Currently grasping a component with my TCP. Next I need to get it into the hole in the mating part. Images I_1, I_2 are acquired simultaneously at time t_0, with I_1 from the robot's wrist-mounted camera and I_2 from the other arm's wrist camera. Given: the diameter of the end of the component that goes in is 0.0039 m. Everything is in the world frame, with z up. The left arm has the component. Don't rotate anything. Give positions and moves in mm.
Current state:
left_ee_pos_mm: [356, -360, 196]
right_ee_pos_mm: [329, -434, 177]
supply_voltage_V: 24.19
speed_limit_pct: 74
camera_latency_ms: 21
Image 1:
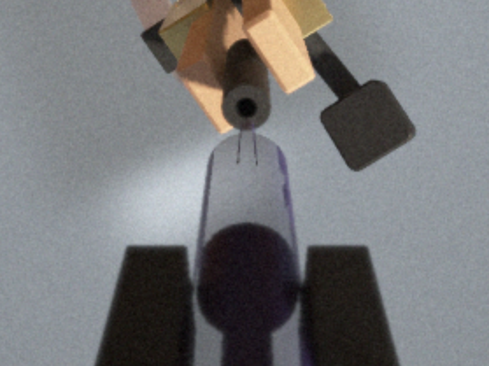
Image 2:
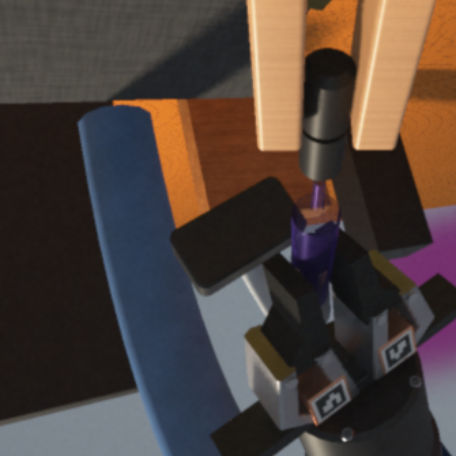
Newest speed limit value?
74%
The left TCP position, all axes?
[356, -360, 196]
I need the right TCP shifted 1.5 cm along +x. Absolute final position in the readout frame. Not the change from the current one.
[344, -434, 177]
